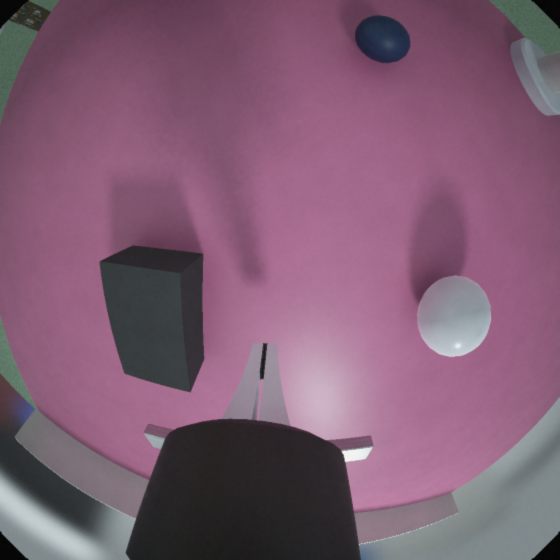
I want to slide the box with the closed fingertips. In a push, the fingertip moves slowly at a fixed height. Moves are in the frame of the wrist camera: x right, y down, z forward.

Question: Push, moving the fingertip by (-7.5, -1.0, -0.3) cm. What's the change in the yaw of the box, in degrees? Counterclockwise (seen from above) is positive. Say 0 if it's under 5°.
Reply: 0

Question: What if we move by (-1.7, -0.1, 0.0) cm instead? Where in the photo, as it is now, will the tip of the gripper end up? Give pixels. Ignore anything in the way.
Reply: (239, 343)

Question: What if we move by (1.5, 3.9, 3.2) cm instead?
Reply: (287, 381)

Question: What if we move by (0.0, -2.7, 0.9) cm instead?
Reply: (266, 302)

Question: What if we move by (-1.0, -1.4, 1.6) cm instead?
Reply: (251, 319)
